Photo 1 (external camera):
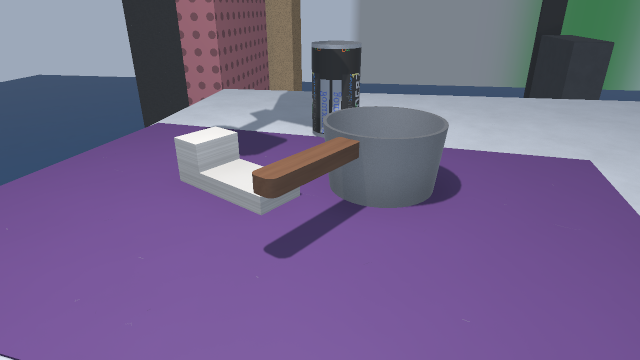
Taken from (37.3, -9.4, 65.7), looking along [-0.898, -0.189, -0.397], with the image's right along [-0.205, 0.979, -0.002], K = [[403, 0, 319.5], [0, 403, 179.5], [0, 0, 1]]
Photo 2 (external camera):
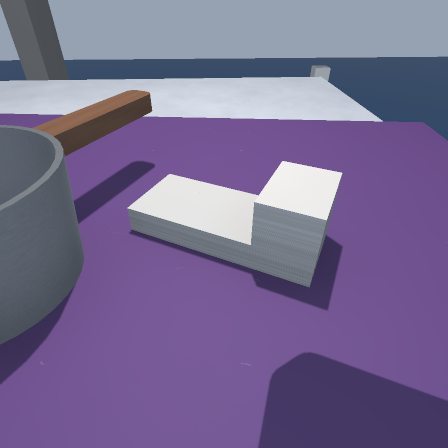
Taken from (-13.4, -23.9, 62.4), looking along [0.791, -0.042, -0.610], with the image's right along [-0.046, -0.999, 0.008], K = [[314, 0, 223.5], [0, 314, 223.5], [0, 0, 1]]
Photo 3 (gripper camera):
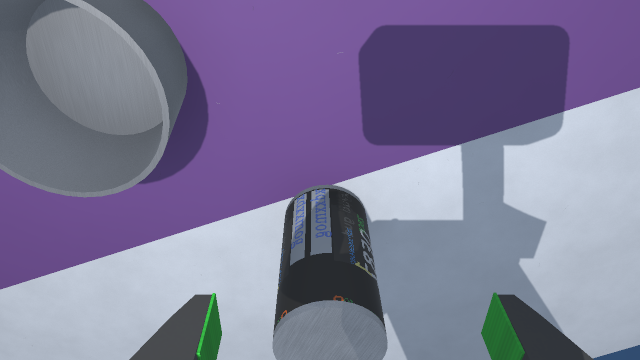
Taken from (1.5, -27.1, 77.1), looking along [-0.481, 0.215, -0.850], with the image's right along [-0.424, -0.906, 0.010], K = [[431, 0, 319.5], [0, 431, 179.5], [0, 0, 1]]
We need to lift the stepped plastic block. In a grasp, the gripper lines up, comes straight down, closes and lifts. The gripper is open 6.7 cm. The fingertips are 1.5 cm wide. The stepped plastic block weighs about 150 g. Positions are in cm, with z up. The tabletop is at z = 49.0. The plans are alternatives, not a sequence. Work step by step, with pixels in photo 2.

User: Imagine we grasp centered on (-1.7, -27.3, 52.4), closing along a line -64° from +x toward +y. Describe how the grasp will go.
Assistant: Open fingertips: (222, 261) and (333, 219)
Their height above the table: 3.4 cm
Way in: a finger hits the stepped plastic block at (328, 193).
Answer: A finger hits the stepped plastic block on the way in.

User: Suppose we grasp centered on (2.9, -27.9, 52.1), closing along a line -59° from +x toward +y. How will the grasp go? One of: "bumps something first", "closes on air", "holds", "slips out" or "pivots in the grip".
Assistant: Open fingertips: (231, 211) and (313, 179)
Their height above the table: 3.1 cm
Way in: clear.
The fingers overlap it by 1.6 cm from their tips.
They meet a corner or a slope.
That's too steep for friction to hold.
Answer: slips out

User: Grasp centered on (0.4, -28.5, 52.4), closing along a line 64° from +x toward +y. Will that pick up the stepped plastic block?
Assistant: Open fingertips: (237, 200) and (358, 228)
Their height above the table: 3.4 cm
Way in: clear.
The fingers overlap it by 1.3 cm from their tips.
Width at the pads: 3.5 cm
Once gripped, the pads press on it head-on.
Weight: about 150 g
Center of mass: (248, 217), 3.1 cm horizontally from the middle of where it's gripped
The pads can hold that.
Answer: Yes.

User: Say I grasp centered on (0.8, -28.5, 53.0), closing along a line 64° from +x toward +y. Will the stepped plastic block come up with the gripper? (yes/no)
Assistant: Open fingertips: (239, 188) and (360, 215)
Their height above the table: 4.0 cm
Way in: clear.
The fingers overlap it by 0.7 cm from their tips.
Width at the pads: 3.5 cm
Once gripped, the pads press on it head-on.
Weight: about 150 g
Center of mass: (248, 217), 3.0 cm horizontally from the middle of where it's gripped
The pads can hold that.
Answer: yes

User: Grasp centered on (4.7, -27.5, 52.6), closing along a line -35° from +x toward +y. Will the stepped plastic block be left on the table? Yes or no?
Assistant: Open fingertips: (239, 196) and (285, 154)
Their height above the table: 3.6 cm
Way in: clear.
Between the pads: nothing. They close 0.3 cm to the side of it.
Answer: Yes

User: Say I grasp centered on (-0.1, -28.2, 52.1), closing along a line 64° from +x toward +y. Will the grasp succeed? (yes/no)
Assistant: Open fingertips: (233, 209) and (355, 240)
Their height above the table: 3.1 cm
Way in: clear.
The fingers overlap it by 1.6 cm from their tips.
Width at the pads: 3.5 cm
Once gripped, the pads press on it head-on.
Weight: about 150 g
Center of mass: (248, 217), 3.2 cm horizontally from the middle of where it's gripped
The pads can hold that.
Answer: yes
